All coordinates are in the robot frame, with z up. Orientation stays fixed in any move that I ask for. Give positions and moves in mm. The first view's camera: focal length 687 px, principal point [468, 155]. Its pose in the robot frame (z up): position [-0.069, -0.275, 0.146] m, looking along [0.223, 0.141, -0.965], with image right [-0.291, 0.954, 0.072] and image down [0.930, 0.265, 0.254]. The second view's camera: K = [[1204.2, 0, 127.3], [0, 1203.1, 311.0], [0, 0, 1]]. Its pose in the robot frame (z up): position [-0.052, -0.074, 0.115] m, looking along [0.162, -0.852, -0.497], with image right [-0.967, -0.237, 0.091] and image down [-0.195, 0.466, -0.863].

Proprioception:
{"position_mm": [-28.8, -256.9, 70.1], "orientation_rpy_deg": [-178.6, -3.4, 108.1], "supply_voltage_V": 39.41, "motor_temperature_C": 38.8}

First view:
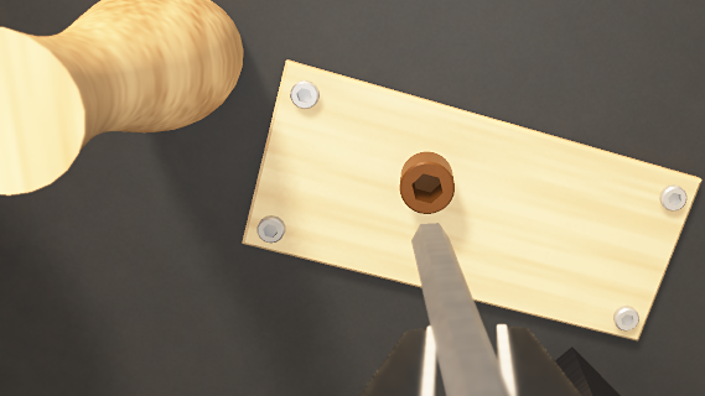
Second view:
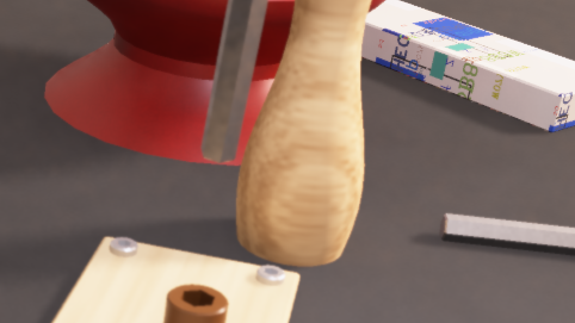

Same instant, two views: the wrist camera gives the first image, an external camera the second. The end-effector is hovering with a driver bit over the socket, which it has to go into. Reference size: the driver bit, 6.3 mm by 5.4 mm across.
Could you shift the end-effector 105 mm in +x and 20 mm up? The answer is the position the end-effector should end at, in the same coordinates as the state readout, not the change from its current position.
[76.2, -256.9, 90.1]
